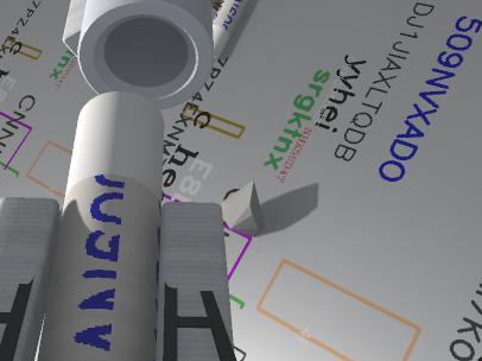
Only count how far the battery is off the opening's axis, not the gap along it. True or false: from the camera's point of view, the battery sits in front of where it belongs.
False
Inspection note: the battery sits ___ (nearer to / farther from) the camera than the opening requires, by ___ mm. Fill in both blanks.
Farther from, 5.0 mm
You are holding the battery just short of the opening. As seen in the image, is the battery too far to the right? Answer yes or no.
No
